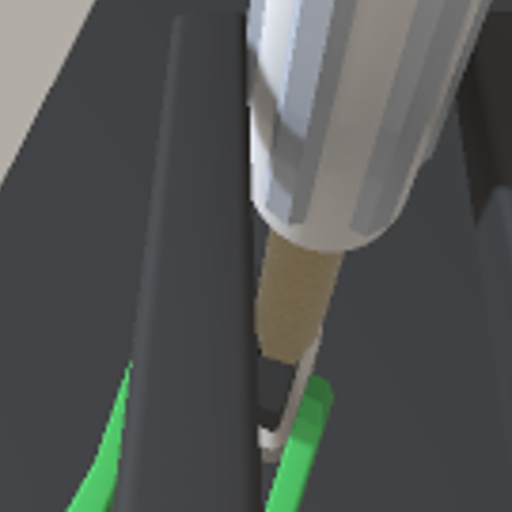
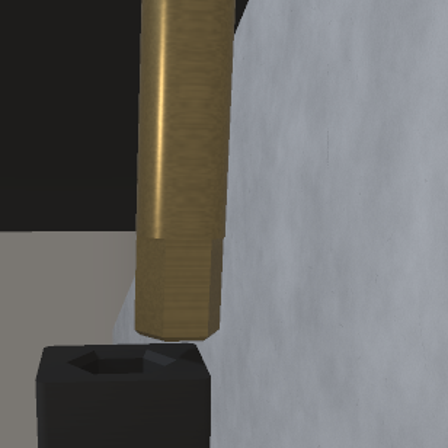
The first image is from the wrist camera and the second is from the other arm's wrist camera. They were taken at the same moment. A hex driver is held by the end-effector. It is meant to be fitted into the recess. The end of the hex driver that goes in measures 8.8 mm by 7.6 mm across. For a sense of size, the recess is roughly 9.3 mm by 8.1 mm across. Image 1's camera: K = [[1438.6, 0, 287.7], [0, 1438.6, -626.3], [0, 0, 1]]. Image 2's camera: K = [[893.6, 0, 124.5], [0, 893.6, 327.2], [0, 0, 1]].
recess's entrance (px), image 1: [241, 325]
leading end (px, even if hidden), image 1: [285, 328]
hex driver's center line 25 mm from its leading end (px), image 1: [299, 271]
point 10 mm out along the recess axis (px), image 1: [242, 303]
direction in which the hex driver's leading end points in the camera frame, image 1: [-0.07, 0.73, 0.68]
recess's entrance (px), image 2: [121, 361]
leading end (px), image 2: [177, 334]
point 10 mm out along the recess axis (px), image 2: [119, 261]
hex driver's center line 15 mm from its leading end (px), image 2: [182, 183]
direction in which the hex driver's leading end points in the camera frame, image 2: [-0.02, 0.98, 0.20]
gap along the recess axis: 2.4 mm
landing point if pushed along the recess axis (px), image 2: [177, 357]
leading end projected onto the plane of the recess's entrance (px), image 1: [284, 333]
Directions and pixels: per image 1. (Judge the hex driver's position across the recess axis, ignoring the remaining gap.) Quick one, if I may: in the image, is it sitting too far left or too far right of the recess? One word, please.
right
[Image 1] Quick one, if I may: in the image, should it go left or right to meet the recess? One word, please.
left
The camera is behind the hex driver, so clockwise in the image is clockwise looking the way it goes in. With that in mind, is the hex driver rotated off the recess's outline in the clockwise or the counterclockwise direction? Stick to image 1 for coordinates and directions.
It's rotated off in the counterclockwise direction.
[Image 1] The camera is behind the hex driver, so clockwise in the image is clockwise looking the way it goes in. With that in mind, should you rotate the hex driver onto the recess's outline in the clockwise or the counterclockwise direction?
Rotate it in the clockwise direction.
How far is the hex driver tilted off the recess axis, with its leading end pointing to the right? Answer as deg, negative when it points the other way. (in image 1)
-2
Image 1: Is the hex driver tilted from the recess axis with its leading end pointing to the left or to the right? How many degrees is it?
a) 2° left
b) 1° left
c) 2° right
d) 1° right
a
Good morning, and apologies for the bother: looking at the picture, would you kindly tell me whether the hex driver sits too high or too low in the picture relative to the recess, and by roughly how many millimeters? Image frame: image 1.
Too low, by 0.9 mm
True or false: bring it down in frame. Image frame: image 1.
False
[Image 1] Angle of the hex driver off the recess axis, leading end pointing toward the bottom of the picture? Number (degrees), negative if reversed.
0
